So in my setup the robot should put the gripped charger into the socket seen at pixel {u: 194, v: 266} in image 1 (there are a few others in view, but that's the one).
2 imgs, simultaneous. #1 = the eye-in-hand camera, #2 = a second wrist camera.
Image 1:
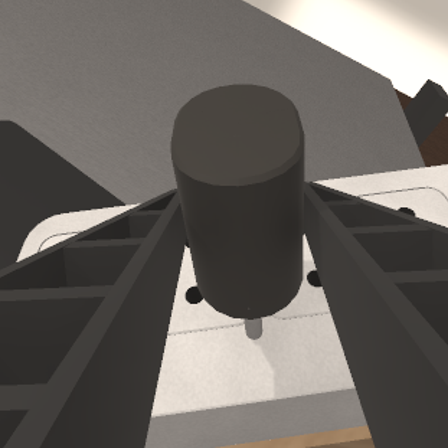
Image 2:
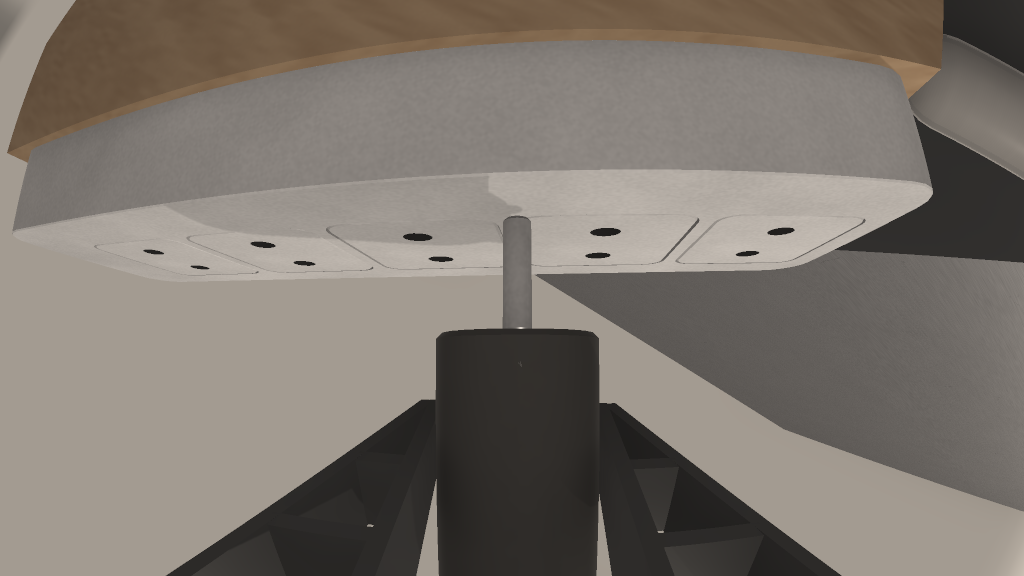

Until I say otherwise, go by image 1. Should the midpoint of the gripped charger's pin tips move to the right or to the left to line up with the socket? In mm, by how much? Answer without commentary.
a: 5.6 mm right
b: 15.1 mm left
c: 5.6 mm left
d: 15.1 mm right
b

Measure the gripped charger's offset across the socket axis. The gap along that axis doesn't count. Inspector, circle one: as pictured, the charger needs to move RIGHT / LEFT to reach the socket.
Left

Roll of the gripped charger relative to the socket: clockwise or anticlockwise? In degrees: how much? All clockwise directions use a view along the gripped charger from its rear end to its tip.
5° clockwise

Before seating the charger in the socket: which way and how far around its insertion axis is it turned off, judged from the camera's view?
clockwise 5°

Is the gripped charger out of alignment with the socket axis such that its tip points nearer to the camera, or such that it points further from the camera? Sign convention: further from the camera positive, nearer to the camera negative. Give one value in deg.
0

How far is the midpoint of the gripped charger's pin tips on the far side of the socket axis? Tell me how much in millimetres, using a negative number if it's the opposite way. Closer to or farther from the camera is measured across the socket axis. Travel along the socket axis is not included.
-14.5

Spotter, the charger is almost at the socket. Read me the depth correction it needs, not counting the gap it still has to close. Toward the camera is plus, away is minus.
-14.5 mm

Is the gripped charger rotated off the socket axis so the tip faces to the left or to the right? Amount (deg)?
0°

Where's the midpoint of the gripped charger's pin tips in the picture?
[251, 297]

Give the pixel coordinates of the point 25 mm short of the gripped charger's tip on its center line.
[246, 236]

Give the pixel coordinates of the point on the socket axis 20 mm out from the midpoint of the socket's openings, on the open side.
[185, 220]

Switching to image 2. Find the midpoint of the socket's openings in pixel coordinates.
[601, 245]

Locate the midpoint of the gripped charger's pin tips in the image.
[517, 235]

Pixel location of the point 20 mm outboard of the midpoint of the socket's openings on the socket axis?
[604, 344]

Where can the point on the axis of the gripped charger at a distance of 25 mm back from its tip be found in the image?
[517, 379]

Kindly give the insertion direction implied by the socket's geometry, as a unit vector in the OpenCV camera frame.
[0.00, -0.98, 0.18]

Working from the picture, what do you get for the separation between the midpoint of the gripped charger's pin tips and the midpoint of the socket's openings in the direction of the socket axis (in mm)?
1.4

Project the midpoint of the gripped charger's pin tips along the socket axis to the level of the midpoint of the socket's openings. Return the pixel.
[517, 227]

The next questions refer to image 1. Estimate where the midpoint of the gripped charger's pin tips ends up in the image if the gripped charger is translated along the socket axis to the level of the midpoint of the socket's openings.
[252, 300]

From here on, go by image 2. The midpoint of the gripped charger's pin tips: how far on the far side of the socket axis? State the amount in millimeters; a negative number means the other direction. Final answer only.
-13.8

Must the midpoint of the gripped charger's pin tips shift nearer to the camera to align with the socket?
No
